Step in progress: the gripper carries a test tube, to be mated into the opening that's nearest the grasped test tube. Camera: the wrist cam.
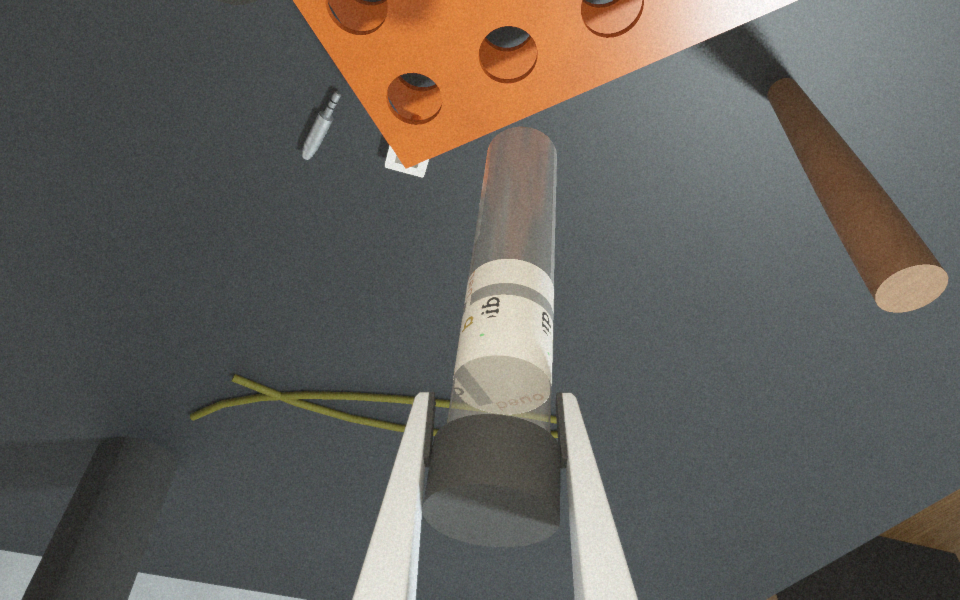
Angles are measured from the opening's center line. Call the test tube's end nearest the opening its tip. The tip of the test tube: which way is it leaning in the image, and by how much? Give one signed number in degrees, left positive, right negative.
-4.4°

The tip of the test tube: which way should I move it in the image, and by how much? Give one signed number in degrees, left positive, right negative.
4.4°

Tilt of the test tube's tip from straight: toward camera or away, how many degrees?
Toward, 2.0°

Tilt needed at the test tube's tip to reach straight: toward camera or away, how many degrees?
Away, 2.0°

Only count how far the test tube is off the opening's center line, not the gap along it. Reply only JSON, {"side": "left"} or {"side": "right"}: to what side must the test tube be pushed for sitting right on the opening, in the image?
{"side": "left"}

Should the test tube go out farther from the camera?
No

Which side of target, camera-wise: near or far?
Far.

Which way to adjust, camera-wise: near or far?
Near.
